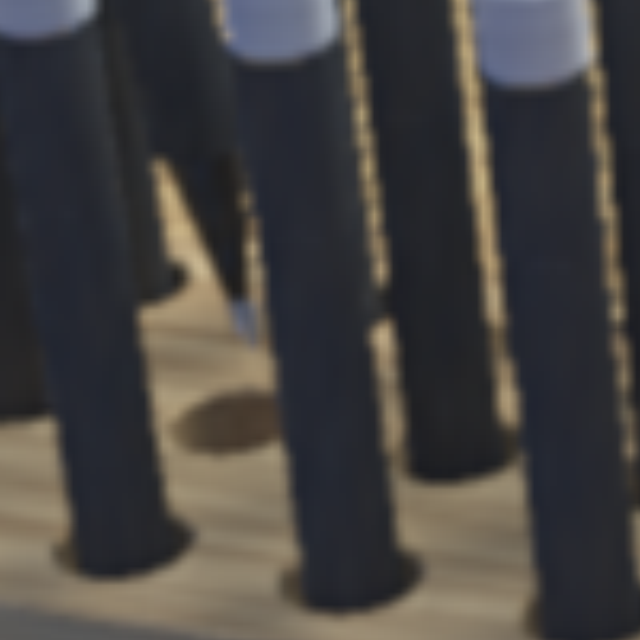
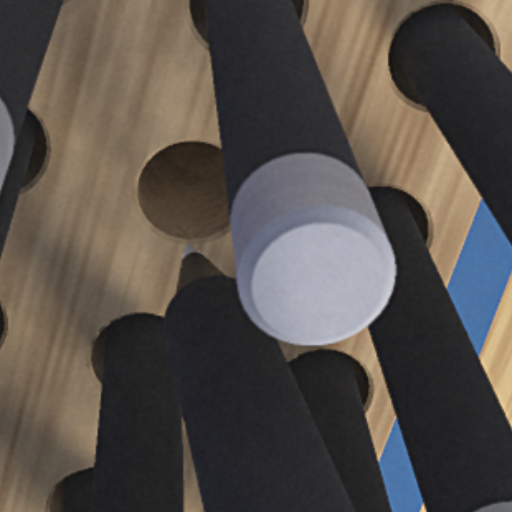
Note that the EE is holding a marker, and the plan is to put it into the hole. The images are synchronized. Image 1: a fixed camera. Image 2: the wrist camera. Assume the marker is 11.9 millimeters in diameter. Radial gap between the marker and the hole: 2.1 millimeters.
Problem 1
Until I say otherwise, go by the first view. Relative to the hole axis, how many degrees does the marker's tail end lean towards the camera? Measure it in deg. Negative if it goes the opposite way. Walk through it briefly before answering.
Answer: Leading end at [251, 346]
30 mm back along its center line: [193, 116]
If it were straight, that would be at [221, 123]
The difference has a component of 13.6 px further from the camera
At about 3.66 px/mm, that's 13.6 / 3.66 = 3.7 mm
Its tail end leans asin(3.7 / 30) = 7° that way, so its leading end points nearer to the camera
Final answer: -7
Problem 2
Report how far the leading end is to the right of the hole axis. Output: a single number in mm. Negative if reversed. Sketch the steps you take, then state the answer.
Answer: Leading end at [251, 346], hole at [233, 420]
Gap along the axis ≈ 10.6 mm
Pushed straight in, it lands at [262, 422]
Its miss has a component of 28.4 px to the right
Scale that way ≈ 8.2 px/mm
Offset = 28.4 / 8.2 = 3.5 mm
Final answer: +3.5
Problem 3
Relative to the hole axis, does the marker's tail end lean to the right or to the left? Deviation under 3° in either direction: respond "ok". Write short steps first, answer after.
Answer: Leading end at [251, 346]
30 mm back along its center line: [193, 116]
If it were straight, that would be at [221, 123]
The difference has a component of 26.3 px to the left
At about 8.48 px/mm, that's 26.3 / 8.48 = 3.1 mm
Its tail end leans asin(3.1 / 30) = 6° that way, so its leading end points to the right
Final answer: left
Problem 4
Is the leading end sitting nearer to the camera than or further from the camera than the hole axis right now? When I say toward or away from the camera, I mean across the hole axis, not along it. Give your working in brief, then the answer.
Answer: The first view: leading end at [251, 346], hole at [233, 420]
The second view: leading end at [188, 248], hole at [191, 192]
Let g be the gap along the axis, d the offset away from the first view's camera, and s the offset to the right in the first view
s ≈ 3.5 mm
In the first view it looks 8.5 mm out along the axis: 0.87 g + 0.48 d = 8.5
In the second view it looks -0.8 mm across the axis (right is positive): 0.98 d + 0.21 s = -0.8
Solving: g = 10.6 mm, d = -1.6 mm
Final answer: nearer
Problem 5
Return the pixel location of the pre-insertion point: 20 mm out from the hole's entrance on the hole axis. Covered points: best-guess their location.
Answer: [212, 276]
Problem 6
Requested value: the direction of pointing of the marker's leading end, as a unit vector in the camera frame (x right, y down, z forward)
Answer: [0.22, 0.89, 0.40]
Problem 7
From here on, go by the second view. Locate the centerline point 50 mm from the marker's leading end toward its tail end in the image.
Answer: [245, 418]
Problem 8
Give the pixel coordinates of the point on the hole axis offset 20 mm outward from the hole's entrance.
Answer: [195, 255]
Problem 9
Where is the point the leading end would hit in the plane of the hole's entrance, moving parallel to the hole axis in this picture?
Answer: [187, 215]
